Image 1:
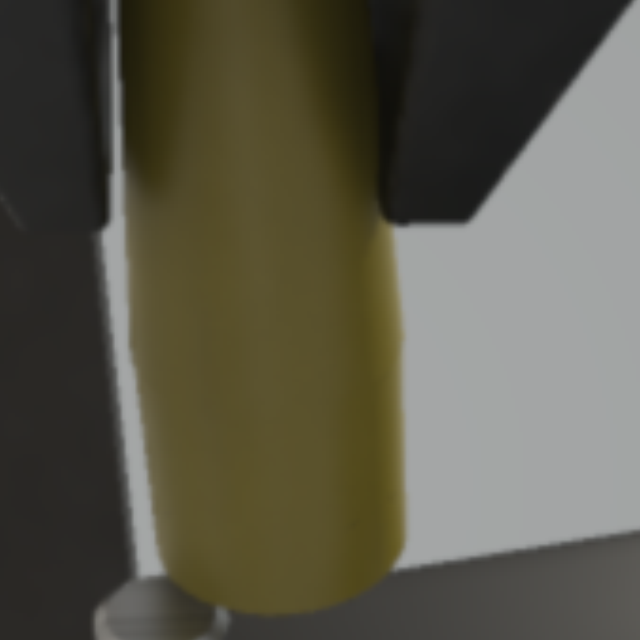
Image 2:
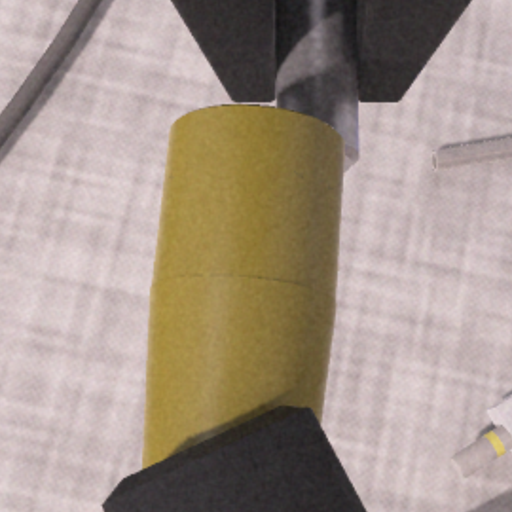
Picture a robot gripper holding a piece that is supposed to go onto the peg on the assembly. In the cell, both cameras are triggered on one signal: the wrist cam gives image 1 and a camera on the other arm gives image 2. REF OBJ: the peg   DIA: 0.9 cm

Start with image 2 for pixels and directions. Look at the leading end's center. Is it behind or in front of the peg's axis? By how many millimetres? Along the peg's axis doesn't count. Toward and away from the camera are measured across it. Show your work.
Image 2: leading end at (257, 139), peg at (317, 164)
Image 1: leading end at (281, 536), peg at (160, 612)
Let g be the gap along the axis, d the offset away from image 2's camera, and s the offset to the right in image 2
s ≈ -6.1 mm
In image 2 it looks -2.6 mm out along the axis: 0.92 g + 0.39 d + 0.01 s = -2.6
In image 1 it looks 8.6 mm across the axis (right is positive): -1.0 d - 0.05 s = 8.6
Solving: g = 0.8 mm, d = -8.3 mm
=> in front, 8.3 mm
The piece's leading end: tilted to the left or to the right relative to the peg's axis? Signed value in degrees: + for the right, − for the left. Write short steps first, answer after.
Leading end at (257, 139)
20 mm back along its center line: (239, 341)
If it were straight, that would be at (255, 340)
The difference has a component of 16.0 px to the left
At about 10.95 px/mm, that's 16.0 / 10.95 = 1.5 mm
Its back end leans asin(1.5 / 20) = 4° that way, so its leading end points to the right
=> 4
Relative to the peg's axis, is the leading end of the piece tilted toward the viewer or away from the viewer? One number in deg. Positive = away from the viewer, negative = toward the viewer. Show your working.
If it were straight, the piece would be seen about 66° from end-on
It's seen about 68° from end-on
Its back end leans 68 - 66 = 2° away from the viewer, so its leading end points toward the viewer
=> -2
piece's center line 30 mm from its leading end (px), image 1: (251, 135)
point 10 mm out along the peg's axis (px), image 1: (152, 498)
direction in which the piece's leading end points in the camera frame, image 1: [0.09, 0.81, 0.59]
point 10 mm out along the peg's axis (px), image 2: (318, 254)
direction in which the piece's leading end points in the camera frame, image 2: [0.07, -0.96, 0.28]
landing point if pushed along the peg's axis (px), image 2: (257, 131)
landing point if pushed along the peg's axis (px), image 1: (281, 545)
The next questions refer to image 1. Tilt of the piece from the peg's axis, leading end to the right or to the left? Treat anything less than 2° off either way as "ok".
right
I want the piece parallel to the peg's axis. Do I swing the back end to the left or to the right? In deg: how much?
right, 3°
